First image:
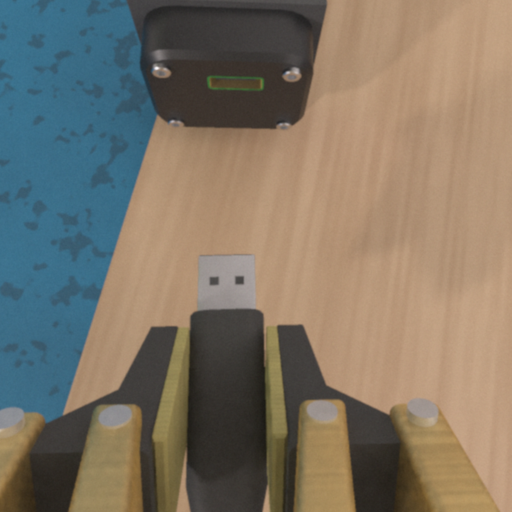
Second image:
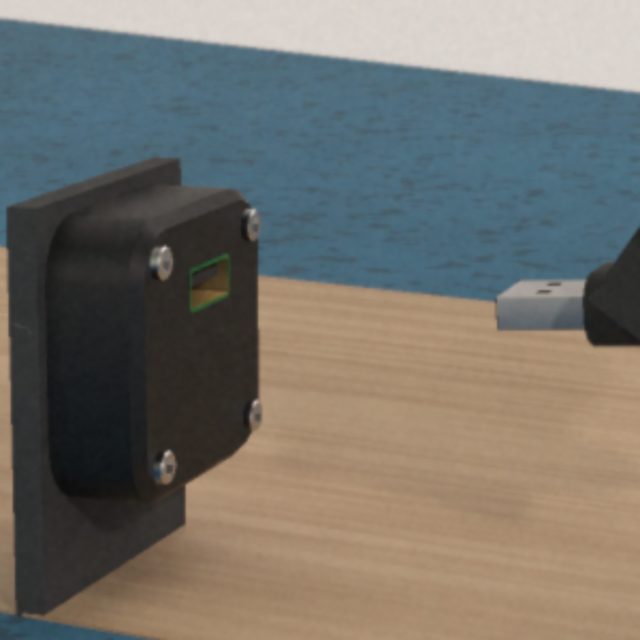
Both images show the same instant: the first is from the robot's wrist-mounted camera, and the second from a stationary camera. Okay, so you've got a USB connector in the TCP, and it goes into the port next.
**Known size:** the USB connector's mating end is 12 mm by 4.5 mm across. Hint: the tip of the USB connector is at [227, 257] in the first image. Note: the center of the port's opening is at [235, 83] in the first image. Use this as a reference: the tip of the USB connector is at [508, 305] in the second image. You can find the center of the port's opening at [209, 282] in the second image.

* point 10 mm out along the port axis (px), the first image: [234, 120]
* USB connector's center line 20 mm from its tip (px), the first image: [227, 352]
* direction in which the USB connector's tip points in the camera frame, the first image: [-0.04, -0.92, 0.38]
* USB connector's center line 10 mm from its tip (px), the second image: [581, 304]
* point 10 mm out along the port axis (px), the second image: [278, 287]
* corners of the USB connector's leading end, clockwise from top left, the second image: [494, 297], [519, 280], [521, 313], [496, 331]
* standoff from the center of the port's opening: 4.27 cm
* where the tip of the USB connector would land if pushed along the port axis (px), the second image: [206, 286]
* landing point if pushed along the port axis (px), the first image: [232, 83]

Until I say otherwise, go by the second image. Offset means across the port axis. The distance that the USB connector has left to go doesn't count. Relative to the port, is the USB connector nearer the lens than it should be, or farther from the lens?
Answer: Nearer

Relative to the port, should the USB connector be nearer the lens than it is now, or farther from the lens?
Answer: Farther

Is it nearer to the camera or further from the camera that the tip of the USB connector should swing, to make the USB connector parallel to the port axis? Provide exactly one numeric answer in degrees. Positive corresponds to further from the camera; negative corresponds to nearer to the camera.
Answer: 1
